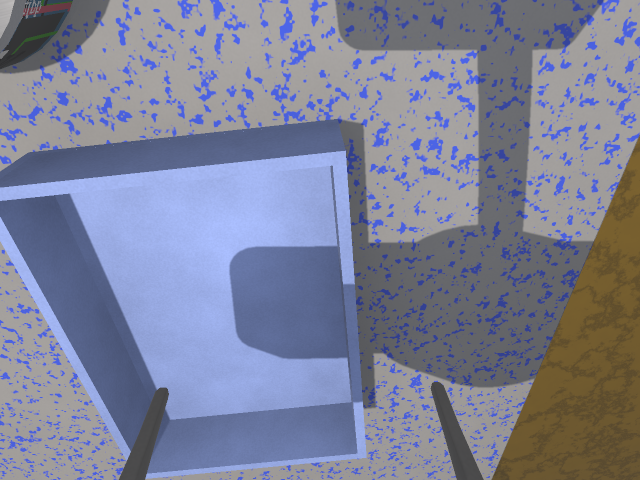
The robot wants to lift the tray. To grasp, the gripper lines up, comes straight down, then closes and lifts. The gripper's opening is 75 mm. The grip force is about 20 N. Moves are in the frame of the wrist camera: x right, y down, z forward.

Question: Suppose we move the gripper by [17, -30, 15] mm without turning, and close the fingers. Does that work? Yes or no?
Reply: No

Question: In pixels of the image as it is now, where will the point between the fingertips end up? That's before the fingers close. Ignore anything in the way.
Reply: [356, 277]

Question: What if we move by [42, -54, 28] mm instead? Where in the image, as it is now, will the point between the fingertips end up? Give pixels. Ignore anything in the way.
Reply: [425, 206]

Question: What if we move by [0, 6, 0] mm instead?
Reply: [301, 409]

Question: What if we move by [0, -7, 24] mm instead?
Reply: [304, 344]

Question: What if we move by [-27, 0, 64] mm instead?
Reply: [245, 338]
